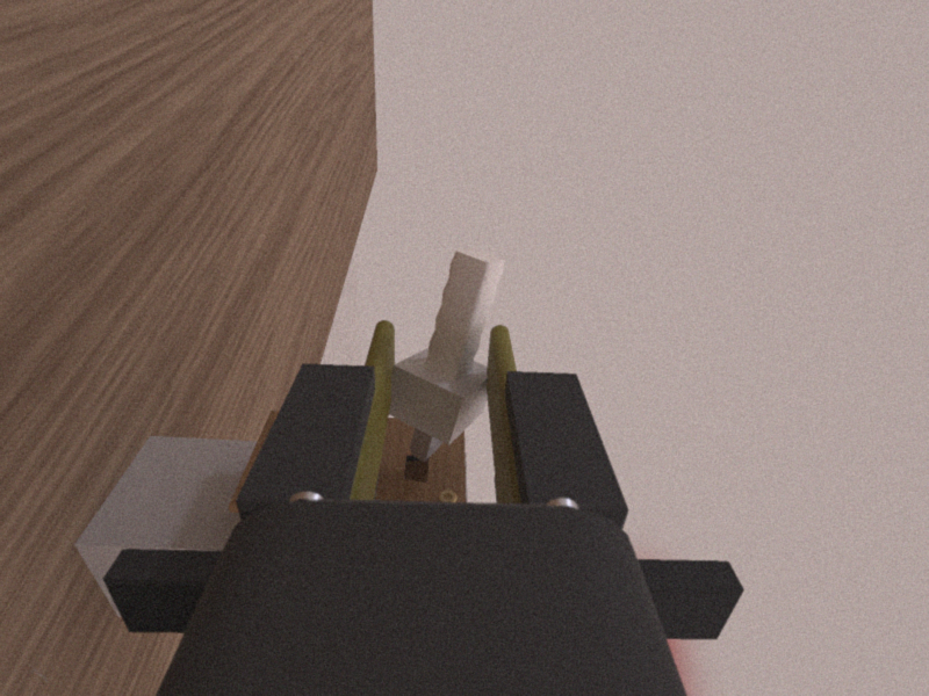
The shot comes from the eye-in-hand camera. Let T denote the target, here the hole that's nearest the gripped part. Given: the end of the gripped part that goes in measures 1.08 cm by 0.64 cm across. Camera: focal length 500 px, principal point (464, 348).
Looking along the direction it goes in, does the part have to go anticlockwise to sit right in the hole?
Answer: Yes

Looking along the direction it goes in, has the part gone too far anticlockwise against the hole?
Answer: No

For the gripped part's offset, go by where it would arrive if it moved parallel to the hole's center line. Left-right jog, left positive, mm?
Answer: 1.8 mm

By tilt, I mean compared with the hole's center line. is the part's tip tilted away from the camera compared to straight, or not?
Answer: no

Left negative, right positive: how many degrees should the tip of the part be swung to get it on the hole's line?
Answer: 11°
